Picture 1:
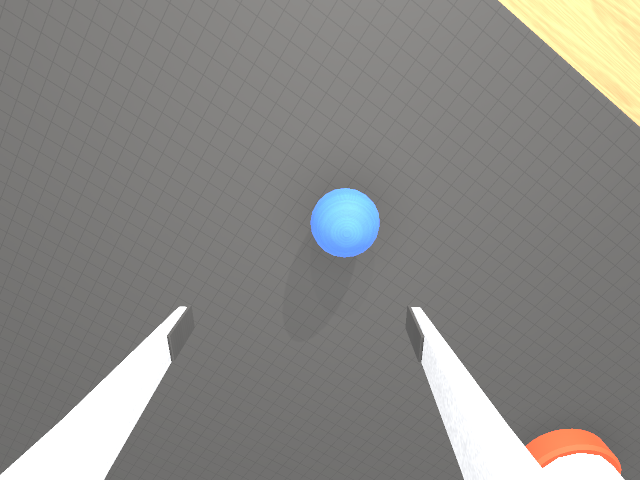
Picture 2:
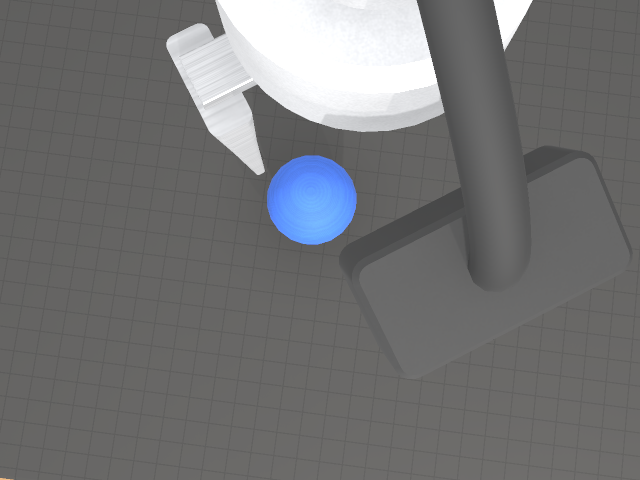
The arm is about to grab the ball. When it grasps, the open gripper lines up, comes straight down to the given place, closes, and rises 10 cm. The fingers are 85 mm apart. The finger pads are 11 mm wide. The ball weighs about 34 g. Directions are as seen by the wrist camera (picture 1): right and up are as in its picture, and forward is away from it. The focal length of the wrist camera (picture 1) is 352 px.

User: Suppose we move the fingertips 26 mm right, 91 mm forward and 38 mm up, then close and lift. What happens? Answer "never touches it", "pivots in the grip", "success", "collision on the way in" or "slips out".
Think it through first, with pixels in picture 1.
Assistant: Open fingertips: (282, 229) and (412, 229)
Their height above the table: 40 mm
Way in: clear.
The fingers overlap it by 8 mm from their tips.
They meet a corner or a slope.
That's too steep for friction to hold.
Answer: slips out

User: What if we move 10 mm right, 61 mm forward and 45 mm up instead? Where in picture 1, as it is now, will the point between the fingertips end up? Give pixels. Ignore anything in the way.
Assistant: (323, 213)

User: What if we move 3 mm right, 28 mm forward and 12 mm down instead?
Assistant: (309, 329)
